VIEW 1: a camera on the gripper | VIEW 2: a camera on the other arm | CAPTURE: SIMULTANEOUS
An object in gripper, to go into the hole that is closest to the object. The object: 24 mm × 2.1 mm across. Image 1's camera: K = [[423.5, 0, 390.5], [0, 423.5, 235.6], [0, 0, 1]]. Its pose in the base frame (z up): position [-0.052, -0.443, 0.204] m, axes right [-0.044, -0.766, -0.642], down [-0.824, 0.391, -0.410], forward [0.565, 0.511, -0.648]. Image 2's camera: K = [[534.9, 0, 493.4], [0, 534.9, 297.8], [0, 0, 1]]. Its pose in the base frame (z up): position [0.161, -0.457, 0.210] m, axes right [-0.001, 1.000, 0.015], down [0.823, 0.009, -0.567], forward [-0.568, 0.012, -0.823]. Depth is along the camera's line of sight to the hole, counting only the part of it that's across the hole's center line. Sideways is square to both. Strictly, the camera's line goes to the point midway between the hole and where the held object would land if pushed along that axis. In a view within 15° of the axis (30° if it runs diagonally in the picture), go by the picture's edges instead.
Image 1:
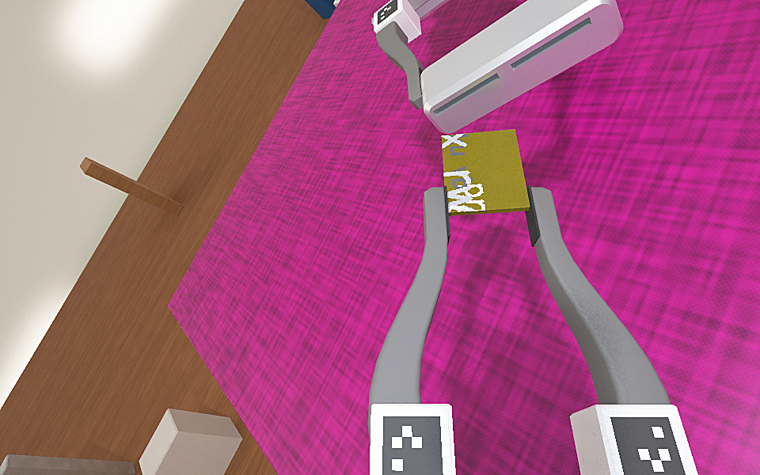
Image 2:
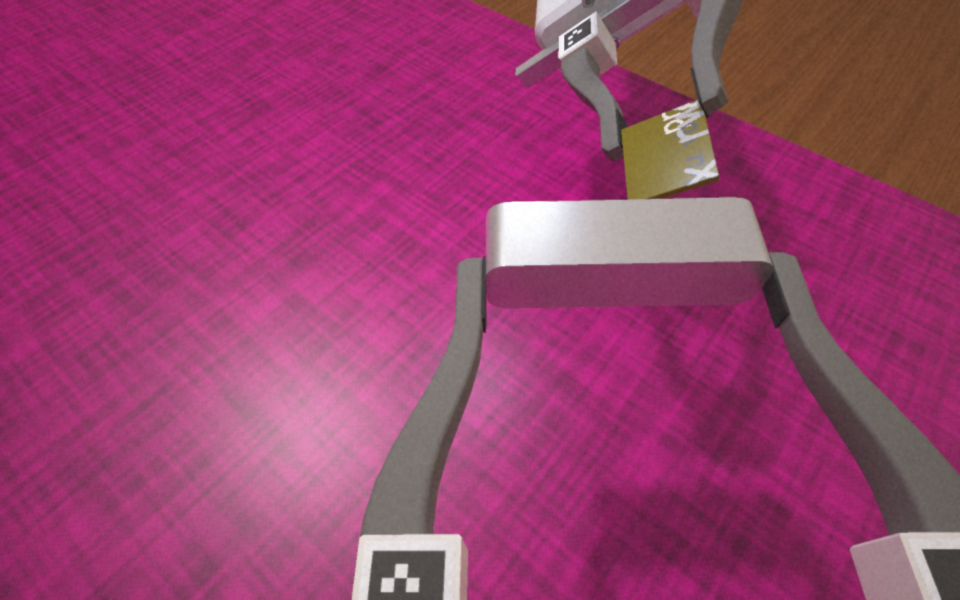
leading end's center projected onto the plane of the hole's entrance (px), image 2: [680, 226]
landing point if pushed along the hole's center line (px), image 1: [472, 111]
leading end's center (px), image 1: [477, 134]
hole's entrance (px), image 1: [465, 95]
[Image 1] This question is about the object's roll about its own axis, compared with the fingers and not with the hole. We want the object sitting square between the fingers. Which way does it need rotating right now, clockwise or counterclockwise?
It needs rotating clockwise, by 7.6°.
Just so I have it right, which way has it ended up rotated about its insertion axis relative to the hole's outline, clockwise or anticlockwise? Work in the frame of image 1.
Clockwise
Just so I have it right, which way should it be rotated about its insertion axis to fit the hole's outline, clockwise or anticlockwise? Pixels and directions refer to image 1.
Anticlockwise
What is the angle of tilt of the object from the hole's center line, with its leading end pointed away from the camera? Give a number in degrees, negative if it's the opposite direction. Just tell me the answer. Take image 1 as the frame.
-2.4
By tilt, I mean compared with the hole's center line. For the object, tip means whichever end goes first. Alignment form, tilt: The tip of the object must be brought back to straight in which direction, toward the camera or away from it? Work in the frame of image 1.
The tip must be brought back 2.4° away from the camera.
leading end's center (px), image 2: [672, 193]
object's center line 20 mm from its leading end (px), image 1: [483, 180]
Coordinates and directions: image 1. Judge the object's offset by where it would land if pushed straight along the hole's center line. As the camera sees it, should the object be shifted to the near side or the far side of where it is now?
the near side
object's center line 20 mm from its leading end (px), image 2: [664, 143]
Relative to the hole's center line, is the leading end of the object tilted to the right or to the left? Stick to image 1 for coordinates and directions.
right
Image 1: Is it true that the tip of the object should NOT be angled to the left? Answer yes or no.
no
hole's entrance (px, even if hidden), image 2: [684, 207]
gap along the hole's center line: 12 mm
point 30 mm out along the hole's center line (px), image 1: [477, 157]
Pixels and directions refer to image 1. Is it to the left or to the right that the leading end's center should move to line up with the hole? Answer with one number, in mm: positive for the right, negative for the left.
-1
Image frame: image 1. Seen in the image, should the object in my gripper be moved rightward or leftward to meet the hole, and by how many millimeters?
Leftward, 1 mm
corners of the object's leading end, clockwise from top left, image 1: [441, 135], [514, 128], [514, 133], [441, 139]
